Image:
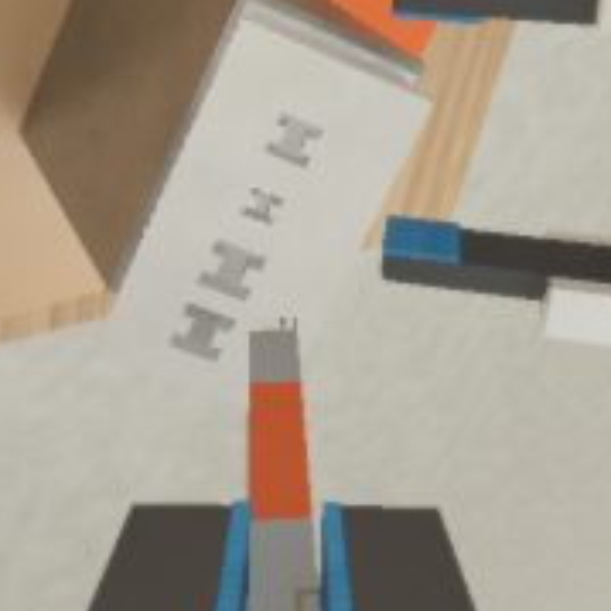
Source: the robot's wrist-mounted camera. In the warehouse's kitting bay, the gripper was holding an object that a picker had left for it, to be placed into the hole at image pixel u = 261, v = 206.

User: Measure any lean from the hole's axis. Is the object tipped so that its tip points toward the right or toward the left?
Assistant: Its tip points toward the left.
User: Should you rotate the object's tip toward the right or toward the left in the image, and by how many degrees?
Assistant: Toward the right, 3°
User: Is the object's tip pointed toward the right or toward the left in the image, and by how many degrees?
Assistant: Toward the left, 3°
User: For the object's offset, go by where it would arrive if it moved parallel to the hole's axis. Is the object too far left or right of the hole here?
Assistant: right
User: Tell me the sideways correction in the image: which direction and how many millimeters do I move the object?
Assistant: Left, 4 mm
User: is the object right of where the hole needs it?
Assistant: yes
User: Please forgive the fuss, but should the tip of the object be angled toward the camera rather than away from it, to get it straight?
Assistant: No
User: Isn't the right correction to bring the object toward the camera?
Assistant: No
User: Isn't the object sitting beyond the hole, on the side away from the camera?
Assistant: No
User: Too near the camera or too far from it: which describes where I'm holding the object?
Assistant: Too near the camera.
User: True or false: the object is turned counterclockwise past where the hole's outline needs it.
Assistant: True
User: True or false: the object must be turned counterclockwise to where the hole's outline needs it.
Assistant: False
